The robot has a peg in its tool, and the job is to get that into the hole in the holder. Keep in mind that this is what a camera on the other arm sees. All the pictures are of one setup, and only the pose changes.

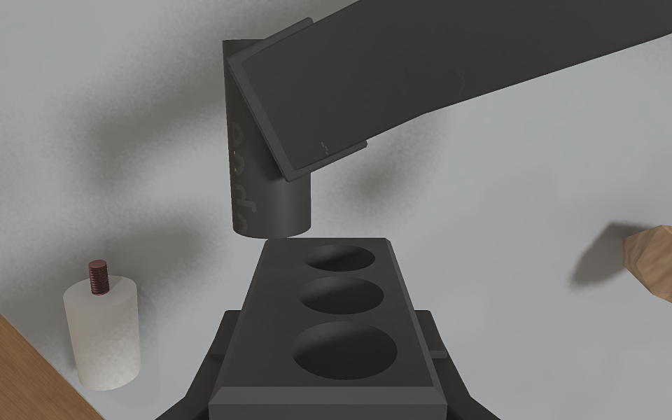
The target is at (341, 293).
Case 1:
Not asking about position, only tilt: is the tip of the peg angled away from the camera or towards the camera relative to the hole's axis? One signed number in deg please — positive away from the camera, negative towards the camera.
0
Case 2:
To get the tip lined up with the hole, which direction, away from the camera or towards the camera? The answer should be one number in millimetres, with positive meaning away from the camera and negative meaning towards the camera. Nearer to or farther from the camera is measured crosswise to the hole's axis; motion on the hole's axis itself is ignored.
-14

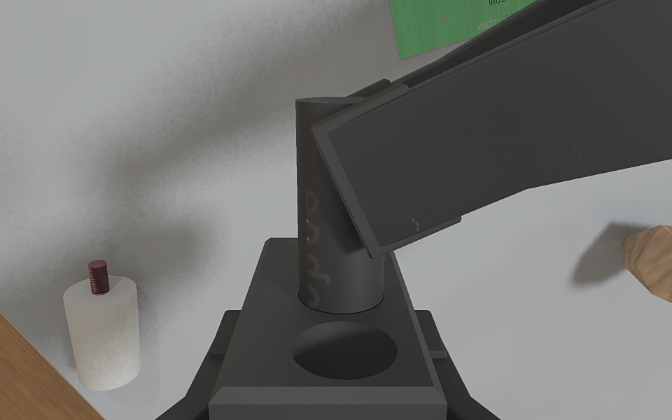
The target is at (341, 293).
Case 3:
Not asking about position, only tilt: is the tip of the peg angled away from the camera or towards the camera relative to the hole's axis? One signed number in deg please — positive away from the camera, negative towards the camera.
0
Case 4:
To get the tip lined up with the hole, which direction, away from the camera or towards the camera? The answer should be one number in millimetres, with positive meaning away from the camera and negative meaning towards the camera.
0

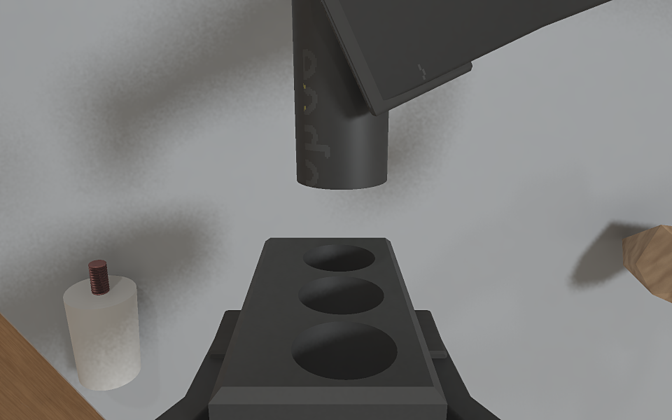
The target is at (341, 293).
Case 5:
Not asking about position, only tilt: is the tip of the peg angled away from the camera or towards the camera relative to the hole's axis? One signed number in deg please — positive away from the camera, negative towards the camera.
0
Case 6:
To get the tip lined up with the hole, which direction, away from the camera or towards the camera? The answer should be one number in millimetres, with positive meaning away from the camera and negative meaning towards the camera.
0

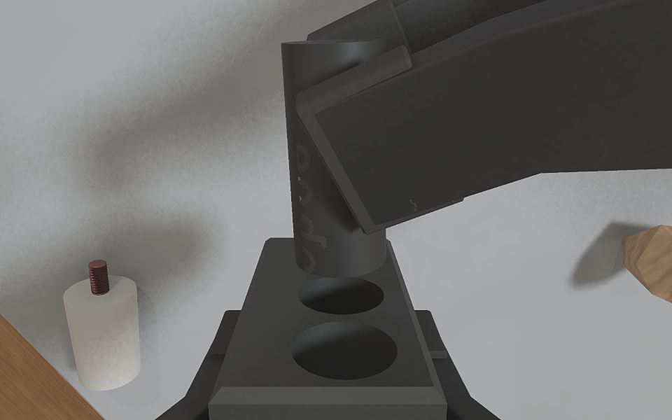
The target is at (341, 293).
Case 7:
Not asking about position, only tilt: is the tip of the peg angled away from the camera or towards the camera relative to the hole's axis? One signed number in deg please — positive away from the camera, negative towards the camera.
4
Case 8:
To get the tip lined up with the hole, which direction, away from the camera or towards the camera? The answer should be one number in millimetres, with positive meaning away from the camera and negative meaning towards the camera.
5

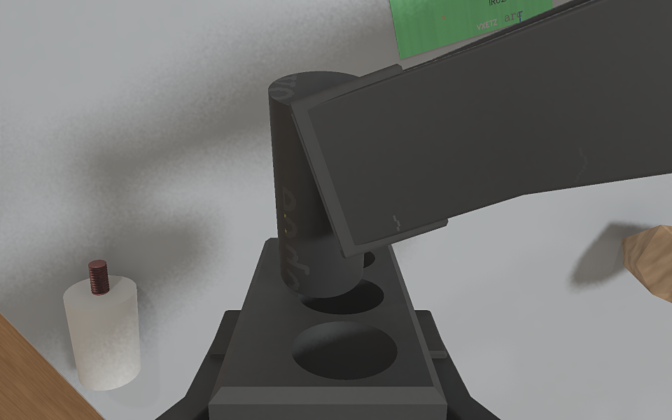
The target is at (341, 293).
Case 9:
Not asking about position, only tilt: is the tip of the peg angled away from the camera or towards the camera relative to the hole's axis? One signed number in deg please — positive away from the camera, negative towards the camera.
18
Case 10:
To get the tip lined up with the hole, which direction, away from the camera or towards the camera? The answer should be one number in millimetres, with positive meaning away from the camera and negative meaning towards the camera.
-3

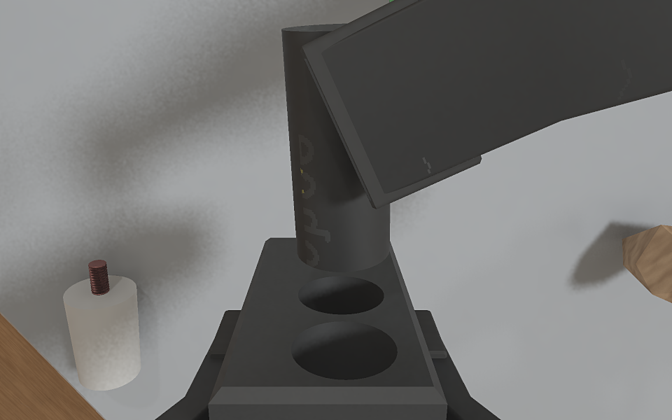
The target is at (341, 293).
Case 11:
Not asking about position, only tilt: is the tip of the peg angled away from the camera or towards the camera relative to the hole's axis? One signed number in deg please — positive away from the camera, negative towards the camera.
7
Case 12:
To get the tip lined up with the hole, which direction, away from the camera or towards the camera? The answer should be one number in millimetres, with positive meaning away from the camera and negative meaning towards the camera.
6

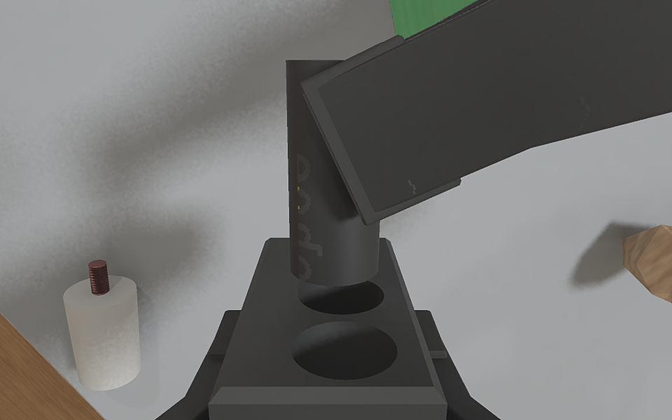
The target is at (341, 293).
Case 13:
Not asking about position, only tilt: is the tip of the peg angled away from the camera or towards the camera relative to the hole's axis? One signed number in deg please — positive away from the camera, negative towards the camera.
1
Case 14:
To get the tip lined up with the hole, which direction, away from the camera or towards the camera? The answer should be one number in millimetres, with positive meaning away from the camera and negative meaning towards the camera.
3

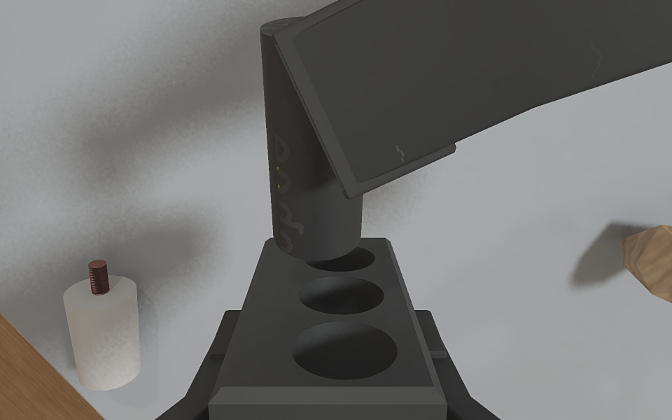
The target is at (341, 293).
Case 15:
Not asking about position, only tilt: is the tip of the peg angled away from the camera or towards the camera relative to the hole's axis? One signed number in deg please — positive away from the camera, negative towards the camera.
16
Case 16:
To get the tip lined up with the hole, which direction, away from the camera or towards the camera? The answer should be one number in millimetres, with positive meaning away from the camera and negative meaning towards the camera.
1
